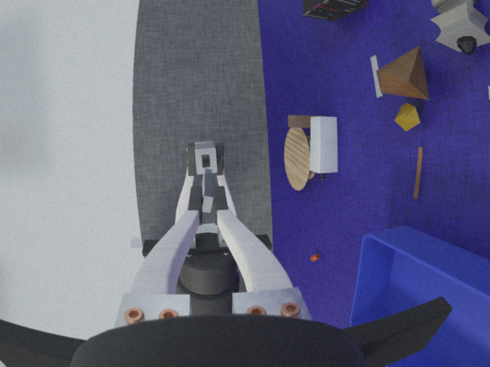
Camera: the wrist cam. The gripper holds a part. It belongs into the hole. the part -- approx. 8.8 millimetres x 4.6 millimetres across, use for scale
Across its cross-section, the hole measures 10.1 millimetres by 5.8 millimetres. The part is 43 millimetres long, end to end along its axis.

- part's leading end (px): (207, 175)
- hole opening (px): (206, 161)
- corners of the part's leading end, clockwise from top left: (204, 168), (211, 169), (209, 181), (202, 180)
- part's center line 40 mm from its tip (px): (207, 202)
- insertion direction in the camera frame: [-0.19, -0.39, 0.90]
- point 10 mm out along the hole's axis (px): (206, 165)
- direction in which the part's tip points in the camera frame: [-0.14, -0.37, 0.92]
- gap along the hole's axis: 26 mm
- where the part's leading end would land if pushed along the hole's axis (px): (205, 162)
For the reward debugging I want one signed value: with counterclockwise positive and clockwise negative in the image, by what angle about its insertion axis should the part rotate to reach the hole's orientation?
16°
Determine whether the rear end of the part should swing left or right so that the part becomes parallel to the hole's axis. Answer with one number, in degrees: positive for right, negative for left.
3
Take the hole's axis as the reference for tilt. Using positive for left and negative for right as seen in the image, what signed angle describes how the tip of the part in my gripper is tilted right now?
-3°
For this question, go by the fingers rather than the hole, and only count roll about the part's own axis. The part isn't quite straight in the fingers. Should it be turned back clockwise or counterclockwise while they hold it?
It should be turned back counterclockwise, 12 degrees.
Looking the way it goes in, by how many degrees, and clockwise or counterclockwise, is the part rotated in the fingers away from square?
It's rotated 12° clockwise away from square.
